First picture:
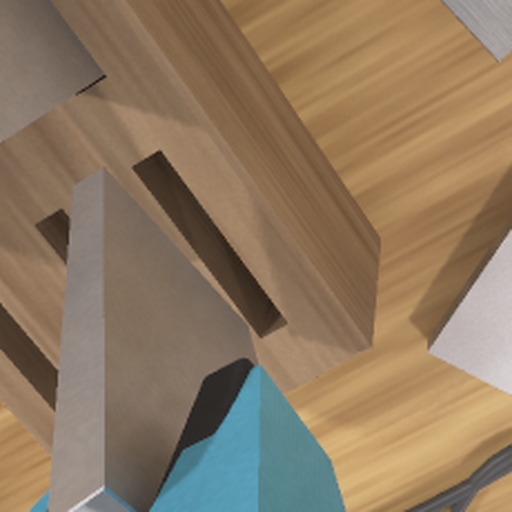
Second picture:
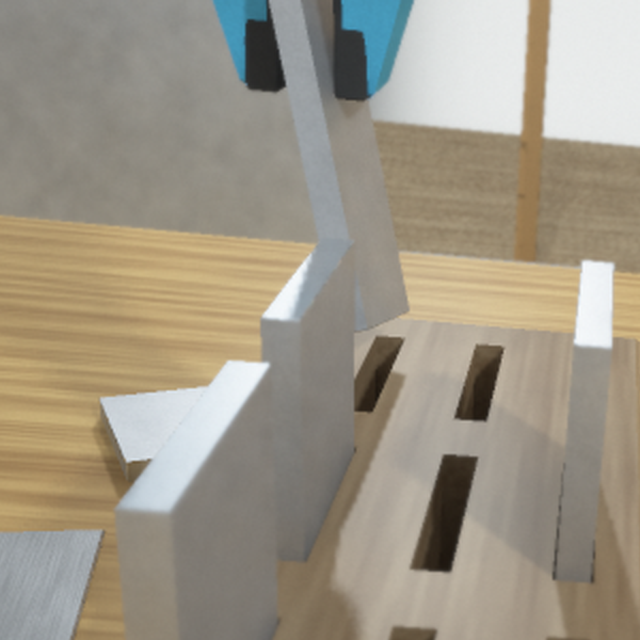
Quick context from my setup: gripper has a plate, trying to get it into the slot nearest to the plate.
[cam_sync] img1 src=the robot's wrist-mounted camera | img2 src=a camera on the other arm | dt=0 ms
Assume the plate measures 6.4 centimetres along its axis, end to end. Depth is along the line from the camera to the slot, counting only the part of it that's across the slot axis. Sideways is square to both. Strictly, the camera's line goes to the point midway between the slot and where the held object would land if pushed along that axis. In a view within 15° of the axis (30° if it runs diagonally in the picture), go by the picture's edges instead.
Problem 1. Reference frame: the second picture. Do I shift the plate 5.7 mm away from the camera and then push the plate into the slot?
Not yet. Tilt the plate's back end 12° right and 17° toward the camera, pivoting on its tip. Then make that move, and push it straight in.
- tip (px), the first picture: (167, 260)
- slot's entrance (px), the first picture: (212, 247)
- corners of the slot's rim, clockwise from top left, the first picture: (131, 166), (160, 149), (288, 323), (260, 339)
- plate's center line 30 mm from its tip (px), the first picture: (183, 379)
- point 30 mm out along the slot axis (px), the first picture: (161, 342)
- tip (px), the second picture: (377, 322)
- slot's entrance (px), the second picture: (374, 371)
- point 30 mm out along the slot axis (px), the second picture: (375, 228)
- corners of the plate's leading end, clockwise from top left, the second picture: (338, 335), (384, 315), (410, 311), (367, 330)
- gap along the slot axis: 12.7 mm
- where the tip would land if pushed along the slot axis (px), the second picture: (376, 382)
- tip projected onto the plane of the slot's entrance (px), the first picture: (188, 227)
